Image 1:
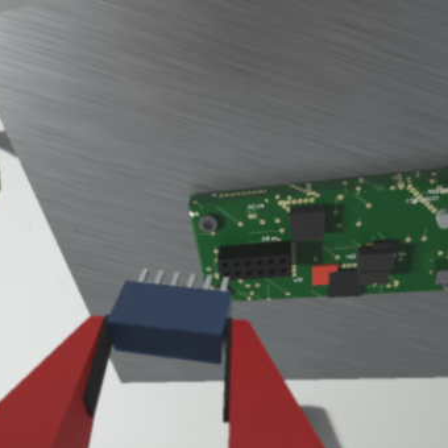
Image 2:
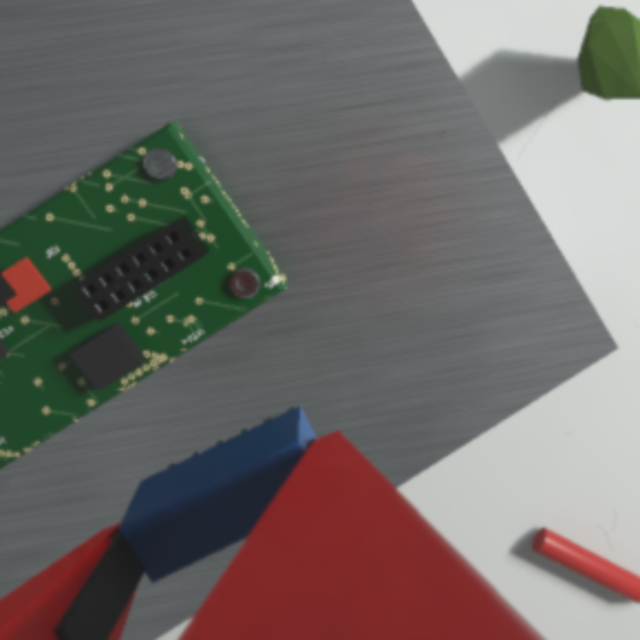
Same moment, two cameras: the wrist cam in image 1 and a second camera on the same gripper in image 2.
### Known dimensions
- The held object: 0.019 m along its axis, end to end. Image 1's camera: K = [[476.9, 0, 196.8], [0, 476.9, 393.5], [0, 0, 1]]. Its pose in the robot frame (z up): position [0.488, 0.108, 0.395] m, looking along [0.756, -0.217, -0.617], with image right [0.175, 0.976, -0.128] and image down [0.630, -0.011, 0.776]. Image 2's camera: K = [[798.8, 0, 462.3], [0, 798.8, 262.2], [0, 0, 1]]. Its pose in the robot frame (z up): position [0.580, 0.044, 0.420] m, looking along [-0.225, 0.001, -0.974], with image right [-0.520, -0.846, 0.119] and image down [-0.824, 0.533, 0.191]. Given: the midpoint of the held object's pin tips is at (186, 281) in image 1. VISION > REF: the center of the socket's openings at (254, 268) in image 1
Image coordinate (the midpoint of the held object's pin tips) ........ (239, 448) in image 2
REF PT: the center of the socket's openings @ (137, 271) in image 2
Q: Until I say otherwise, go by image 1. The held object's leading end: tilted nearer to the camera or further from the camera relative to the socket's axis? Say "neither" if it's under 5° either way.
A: neither

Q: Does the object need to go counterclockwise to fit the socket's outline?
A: Yes

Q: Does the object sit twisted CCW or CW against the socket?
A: It sits twisted 9° CW.
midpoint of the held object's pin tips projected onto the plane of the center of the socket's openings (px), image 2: (272, 360)
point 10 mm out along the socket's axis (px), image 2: (120, 283)

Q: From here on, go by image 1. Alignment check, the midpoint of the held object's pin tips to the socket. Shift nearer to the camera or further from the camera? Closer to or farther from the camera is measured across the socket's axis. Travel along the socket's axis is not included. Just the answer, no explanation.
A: further

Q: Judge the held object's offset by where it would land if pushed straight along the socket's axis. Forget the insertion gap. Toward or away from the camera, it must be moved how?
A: Away from the camera
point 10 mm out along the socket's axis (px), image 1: (252, 289)
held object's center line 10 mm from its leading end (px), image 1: (175, 312)
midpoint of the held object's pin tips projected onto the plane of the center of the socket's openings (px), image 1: (207, 188)
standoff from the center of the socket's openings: 39.7 mm

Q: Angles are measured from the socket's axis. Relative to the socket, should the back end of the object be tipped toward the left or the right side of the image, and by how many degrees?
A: Toward the right side, 4 degrees

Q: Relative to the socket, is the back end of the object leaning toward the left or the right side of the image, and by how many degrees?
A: Toward the left side, 4 degrees

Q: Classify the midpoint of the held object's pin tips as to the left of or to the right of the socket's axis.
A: left
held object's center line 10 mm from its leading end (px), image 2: (232, 479)
